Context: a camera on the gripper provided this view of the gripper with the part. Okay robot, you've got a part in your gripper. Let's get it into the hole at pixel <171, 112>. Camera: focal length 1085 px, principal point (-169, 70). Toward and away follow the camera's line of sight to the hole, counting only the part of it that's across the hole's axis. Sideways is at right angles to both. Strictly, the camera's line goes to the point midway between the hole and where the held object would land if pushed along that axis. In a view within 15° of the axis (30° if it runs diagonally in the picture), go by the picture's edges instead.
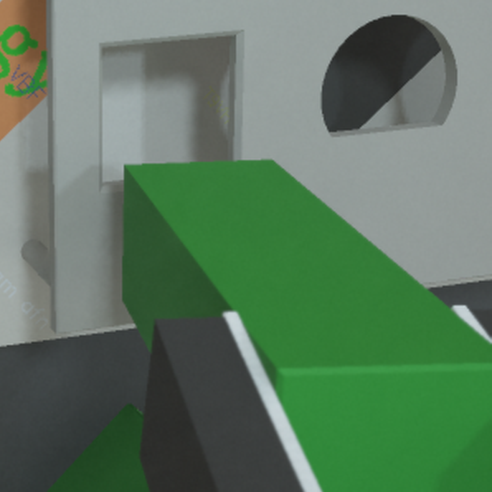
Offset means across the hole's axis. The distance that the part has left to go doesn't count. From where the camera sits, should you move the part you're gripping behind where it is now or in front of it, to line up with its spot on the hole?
In front

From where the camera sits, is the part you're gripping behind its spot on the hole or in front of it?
Behind

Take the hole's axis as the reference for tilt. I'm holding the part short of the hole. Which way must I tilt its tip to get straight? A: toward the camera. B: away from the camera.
A

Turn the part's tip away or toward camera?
toward

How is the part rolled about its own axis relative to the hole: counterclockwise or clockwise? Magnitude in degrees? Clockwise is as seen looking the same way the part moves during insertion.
0 degrees

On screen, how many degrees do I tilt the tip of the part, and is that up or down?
7°, down

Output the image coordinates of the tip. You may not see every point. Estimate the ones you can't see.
(194, 229)

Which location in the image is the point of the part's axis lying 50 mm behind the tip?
(311, 375)

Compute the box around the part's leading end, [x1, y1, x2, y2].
[124, 161, 267, 295]

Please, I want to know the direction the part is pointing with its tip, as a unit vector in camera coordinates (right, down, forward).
[0.03, -0.23, 0.97]

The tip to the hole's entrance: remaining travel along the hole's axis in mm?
11.2 mm

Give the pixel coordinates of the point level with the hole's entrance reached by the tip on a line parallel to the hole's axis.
(164, 208)

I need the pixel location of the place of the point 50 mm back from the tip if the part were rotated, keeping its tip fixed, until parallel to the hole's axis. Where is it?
(390, 361)

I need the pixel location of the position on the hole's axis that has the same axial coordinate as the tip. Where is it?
(203, 127)

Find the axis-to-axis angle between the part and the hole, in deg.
12 degrees
